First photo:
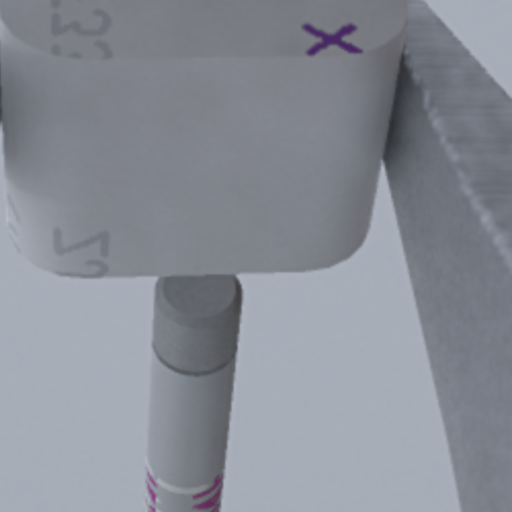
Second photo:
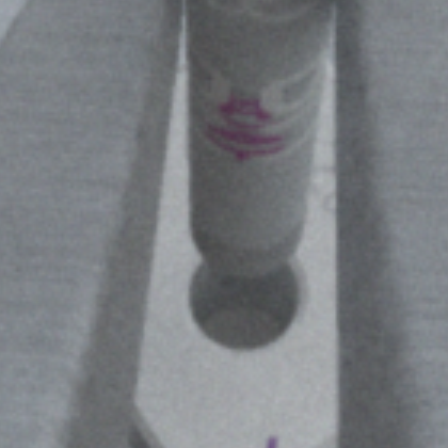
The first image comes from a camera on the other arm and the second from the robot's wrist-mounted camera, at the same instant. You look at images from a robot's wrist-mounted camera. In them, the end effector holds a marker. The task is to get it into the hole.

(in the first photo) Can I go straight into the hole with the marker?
Yes. It's lined up and straight, so push it straight in.
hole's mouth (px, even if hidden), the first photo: [210, 153]
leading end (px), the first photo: [199, 287]
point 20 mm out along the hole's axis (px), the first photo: [201, 265]
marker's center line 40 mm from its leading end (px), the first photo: [185, 466]
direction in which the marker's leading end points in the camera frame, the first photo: [0.07, -0.78, -0.63]
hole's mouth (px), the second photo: [244, 293]
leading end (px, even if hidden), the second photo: [246, 223]
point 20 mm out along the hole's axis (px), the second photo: [247, 239]
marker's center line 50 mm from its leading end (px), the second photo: [257, 40]
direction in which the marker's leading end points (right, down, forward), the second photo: [-0.05, 0.45, 0.89]
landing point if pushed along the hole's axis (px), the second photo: [242, 291]
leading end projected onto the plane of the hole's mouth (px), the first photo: [209, 152]
